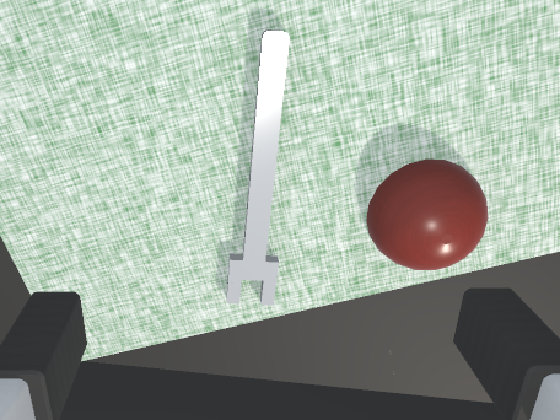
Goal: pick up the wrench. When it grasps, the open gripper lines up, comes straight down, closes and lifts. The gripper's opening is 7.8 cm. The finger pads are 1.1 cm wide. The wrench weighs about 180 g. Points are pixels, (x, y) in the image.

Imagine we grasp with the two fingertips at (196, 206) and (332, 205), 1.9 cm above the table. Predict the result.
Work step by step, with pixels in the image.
Way in: clear.
Between the pads: nothing. They close 1.0 cm short of it.
Answer: The fingers miss it, and close on air.
